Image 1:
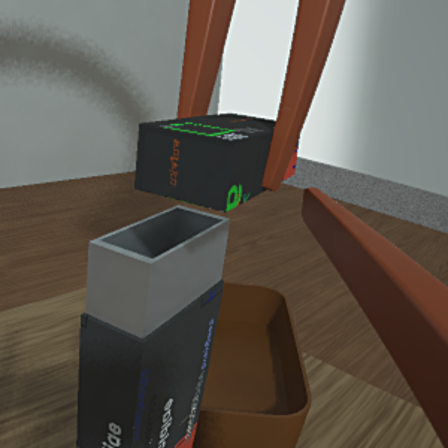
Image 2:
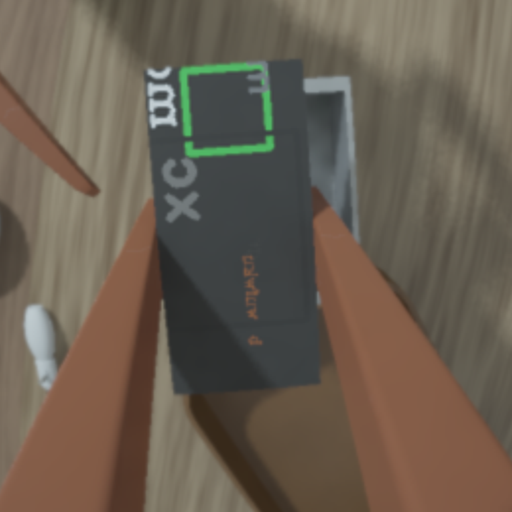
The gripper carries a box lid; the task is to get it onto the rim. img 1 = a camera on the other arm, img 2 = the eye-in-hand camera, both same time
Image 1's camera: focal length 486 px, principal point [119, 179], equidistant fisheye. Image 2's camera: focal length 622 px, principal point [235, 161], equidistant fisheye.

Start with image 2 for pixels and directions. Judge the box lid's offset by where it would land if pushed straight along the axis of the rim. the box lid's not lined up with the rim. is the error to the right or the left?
to the left

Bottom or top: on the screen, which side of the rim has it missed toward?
bottom
